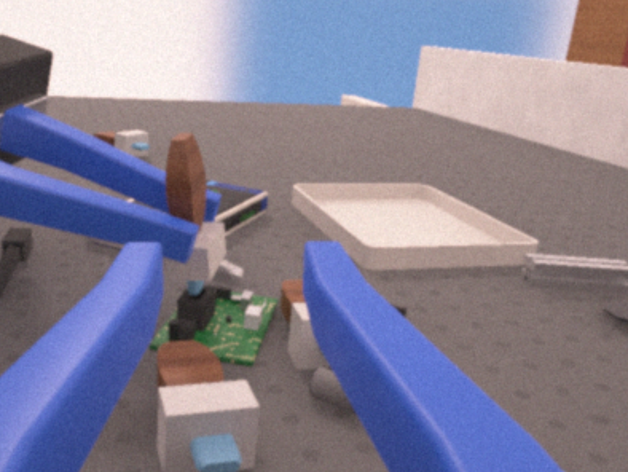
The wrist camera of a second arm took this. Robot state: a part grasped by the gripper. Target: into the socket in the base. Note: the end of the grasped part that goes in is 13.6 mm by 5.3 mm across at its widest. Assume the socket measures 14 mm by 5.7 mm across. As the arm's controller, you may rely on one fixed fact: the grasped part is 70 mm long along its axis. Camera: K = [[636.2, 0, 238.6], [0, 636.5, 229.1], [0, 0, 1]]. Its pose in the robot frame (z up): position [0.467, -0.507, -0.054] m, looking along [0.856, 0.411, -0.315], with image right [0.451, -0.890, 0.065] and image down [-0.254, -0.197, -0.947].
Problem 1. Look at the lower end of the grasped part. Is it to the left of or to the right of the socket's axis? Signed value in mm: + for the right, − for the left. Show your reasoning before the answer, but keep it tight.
Bottom at (196, 289), socket at (197, 293)
Gap along the axis ≈ 1.6 mm
Pushed straight in, it lands at (196, 292)
Its miss has a component of 1.2 px to the left
Scale that way ≈ 2.23 px/mm
Offset = 1.2 / 2.23 = 0.5 mm
Answer: -0.5

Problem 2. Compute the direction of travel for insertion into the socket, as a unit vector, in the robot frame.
[0.00, 0.00, -1.00]

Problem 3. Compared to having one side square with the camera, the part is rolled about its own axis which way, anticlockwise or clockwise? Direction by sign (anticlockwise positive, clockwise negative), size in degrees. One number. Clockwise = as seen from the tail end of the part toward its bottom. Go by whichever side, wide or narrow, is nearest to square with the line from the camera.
-19

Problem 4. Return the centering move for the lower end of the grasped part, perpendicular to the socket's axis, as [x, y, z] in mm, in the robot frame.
[-1.3, -1.3, 0.0]

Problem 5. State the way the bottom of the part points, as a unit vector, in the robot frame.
[0.12, -0.08, -0.99]

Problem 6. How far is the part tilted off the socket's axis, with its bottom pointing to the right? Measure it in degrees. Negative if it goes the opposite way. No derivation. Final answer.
+7
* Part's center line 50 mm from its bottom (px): (186, 183)
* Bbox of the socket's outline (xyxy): [188, 287, 206, 300]
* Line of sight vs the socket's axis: 66 degrees
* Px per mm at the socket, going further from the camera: 0.9
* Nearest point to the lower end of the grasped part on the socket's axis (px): (197, 290)
